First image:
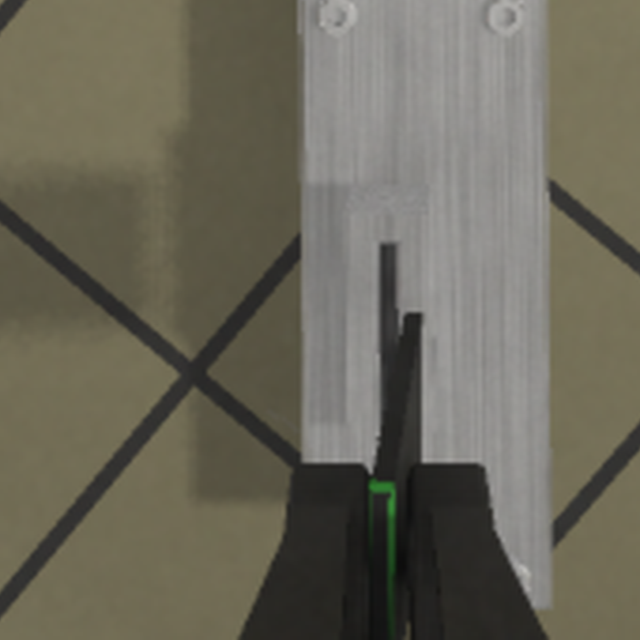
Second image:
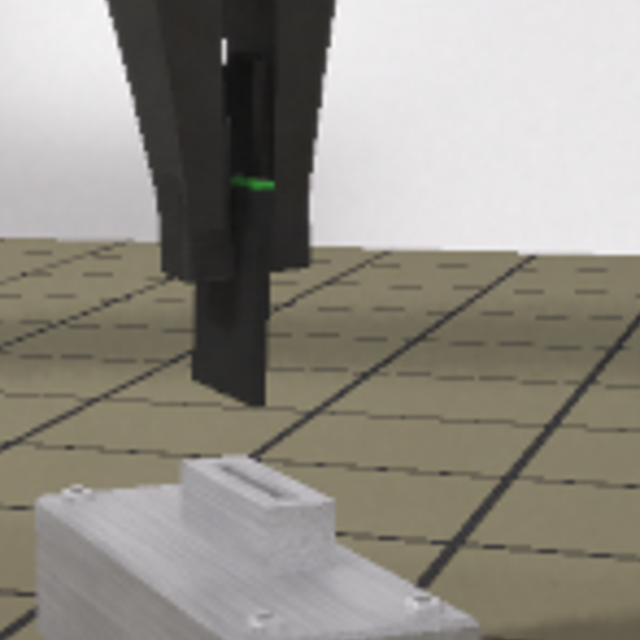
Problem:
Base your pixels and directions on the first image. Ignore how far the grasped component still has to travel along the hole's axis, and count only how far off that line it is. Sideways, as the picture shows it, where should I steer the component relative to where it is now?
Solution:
Further left
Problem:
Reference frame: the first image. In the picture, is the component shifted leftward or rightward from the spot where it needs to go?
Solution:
It's shifted rightward.
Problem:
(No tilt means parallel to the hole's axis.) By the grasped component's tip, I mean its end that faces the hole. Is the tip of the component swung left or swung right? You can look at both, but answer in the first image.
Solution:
It's swung right.
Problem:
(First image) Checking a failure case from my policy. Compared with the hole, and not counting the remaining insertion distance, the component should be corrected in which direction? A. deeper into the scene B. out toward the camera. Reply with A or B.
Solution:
B
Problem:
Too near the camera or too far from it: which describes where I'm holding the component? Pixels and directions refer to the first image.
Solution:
Too far from it.
